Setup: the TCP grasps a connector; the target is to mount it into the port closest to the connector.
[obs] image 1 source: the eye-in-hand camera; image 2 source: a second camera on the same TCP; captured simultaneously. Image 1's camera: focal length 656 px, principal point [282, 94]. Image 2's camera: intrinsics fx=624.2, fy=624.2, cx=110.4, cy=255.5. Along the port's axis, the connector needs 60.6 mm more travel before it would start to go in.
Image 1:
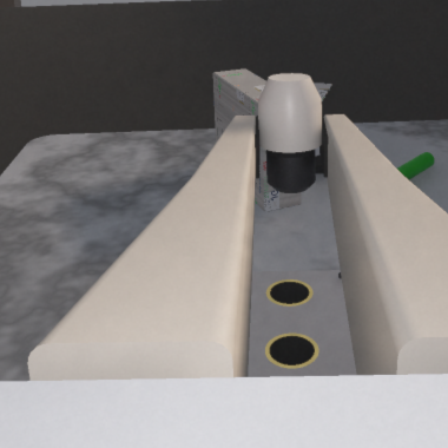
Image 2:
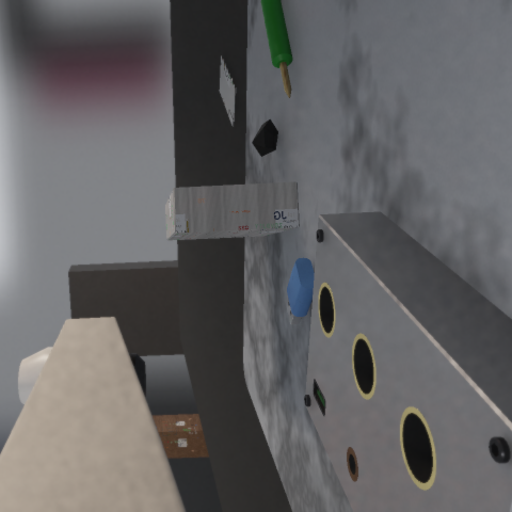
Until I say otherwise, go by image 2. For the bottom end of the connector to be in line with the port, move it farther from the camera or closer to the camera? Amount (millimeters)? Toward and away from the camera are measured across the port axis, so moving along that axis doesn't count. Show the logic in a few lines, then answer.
Image 2: leading end at [145, 380], port at [363, 366]
Image 1: leading end at [291, 187], port at [291, 350]
Let g be the gap along the axis, d the offset away from image 2's camera, and s the offset downward in image 2
s ≈ 1.6 mm
In image 2 it looks 56.3 mm out along the axis: 0.94 g + 0.33 d = 56.3
In image 1 it looks 0.2 mm across the axis (right is positive): -0.57 d - 0.82 s = 0.2
Solving: g = 60.8 mm, d = -2.7 mm
=> 2.7 mm farther

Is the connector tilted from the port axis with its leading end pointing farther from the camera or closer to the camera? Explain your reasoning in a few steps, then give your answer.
If it were straight, the connector would be seen about 90° from end-on
It's seen about 93° from end-on
Its tail end leans 93 - 90 = 3° farther from the camera, so its leading end points closer to the camera
=> Closer

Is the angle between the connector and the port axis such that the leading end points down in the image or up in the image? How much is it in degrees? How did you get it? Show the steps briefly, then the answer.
Leading end at [145, 380]
30 mm back along its center line: [38, 381]
If it were straight, that would be at [36, 384]
The difference has a component of 3.2 px up in the image
At about 3.65 px/mm, that's 3.2 / 3.65 = 0.9 mm
Its tail end leans asin(0.9 / 30) = 2° that way, so its leading end points down in the image
=> 2 deg down

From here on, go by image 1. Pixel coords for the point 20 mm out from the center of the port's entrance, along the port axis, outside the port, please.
[291, 297]

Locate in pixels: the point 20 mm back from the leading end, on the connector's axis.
[290, 123]

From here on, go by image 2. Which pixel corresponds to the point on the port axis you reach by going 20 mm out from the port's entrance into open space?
[290, 368]

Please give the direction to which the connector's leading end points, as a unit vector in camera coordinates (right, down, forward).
[0.99, -0.03, -0.10]

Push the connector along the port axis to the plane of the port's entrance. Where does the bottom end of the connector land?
[367, 372]

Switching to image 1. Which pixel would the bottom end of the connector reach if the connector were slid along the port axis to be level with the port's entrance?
[292, 356]
